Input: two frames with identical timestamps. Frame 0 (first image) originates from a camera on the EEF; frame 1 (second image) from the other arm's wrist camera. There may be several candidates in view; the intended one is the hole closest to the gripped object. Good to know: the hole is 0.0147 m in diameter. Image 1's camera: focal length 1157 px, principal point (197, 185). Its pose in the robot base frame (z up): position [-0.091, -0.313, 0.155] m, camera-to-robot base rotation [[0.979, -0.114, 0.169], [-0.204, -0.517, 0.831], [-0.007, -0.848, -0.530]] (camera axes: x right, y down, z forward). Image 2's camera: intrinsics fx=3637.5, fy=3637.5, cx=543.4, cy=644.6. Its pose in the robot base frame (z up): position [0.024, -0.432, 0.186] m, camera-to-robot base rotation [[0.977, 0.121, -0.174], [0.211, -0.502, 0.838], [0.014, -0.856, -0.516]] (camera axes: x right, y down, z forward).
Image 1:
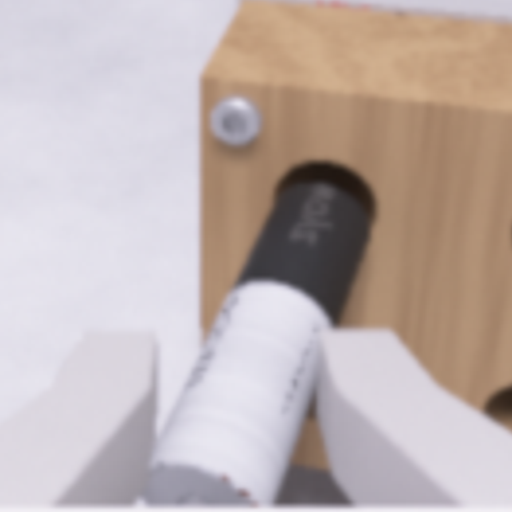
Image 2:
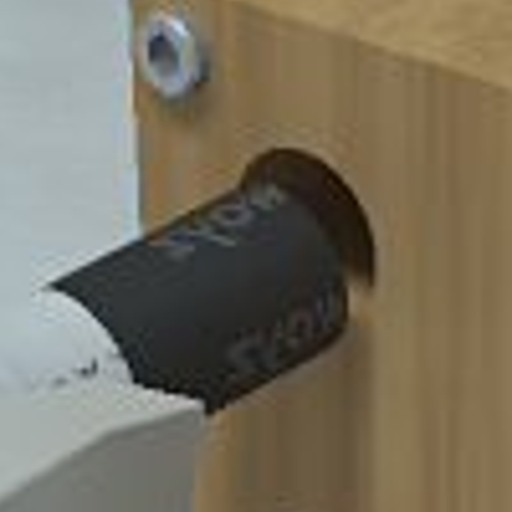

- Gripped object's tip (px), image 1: (321, 223)
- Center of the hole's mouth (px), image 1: (324, 205)
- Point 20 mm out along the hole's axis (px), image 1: (298, 290)
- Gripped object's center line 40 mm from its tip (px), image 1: (228, 439)
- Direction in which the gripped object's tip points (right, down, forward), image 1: [0.34, -0.58, 0.74]
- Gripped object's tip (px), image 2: (288, 266)
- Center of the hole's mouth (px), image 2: (305, 238)
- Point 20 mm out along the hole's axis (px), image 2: (123, 326)
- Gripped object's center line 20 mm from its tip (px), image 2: (90, 371)
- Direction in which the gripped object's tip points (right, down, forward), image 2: [0.69, -0.45, 0.56]
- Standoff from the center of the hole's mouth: 2.0 mm
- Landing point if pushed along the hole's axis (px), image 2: (305, 257)
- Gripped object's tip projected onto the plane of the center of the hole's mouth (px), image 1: (323, 215)
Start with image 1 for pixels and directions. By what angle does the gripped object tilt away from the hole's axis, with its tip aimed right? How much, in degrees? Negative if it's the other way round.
4.1
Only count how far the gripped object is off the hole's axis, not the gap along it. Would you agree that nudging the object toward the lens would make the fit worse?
No
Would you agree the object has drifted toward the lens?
No
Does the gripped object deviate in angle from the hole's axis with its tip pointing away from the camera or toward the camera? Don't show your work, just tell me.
Toward
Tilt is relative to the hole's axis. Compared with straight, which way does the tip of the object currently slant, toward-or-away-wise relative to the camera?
Toward the camera
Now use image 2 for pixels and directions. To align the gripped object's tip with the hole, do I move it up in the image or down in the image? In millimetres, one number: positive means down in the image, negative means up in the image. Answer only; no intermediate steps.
-1.3
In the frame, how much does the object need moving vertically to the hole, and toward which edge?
1.3 mm, toward the top edge
